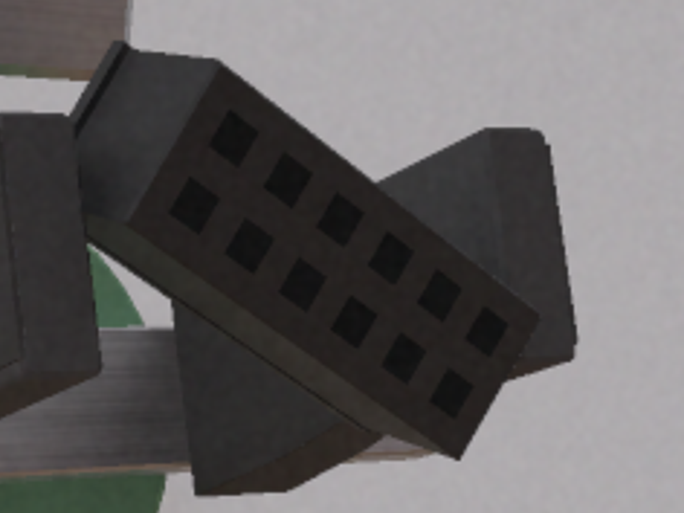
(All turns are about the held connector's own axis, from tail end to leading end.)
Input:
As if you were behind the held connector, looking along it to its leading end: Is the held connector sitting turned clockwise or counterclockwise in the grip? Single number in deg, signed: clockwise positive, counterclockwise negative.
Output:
-31
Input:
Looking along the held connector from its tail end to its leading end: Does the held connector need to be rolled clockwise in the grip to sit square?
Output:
yes
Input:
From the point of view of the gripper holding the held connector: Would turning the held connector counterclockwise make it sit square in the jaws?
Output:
no
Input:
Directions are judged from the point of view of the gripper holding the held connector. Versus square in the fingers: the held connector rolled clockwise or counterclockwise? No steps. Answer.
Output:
counterclockwise
